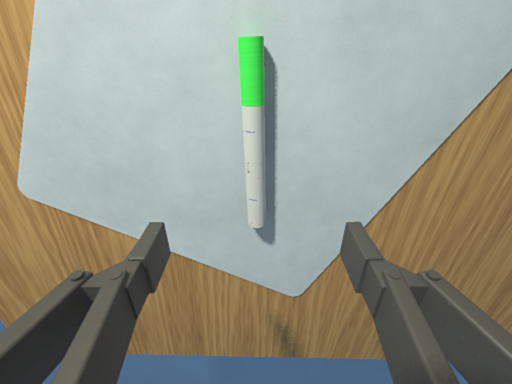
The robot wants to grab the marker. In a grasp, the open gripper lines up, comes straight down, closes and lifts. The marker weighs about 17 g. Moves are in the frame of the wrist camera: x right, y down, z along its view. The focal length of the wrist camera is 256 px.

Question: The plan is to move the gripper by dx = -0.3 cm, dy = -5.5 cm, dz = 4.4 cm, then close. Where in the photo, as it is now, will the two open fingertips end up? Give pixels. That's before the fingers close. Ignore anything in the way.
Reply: (185, 148) and (316, 149)

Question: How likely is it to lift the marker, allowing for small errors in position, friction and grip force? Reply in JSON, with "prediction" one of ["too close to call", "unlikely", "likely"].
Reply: {"prediction": "unlikely"}

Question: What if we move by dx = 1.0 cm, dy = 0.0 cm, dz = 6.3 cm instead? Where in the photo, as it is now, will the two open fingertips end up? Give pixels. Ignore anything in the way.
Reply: (208, 223) and (327, 223)

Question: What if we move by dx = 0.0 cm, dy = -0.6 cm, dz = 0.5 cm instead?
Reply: (171, 226) and (339, 226)

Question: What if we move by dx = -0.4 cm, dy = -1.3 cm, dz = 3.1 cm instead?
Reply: (178, 210) and (320, 210)

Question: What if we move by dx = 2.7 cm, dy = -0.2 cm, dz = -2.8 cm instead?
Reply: (208, 245) and (426, 244)
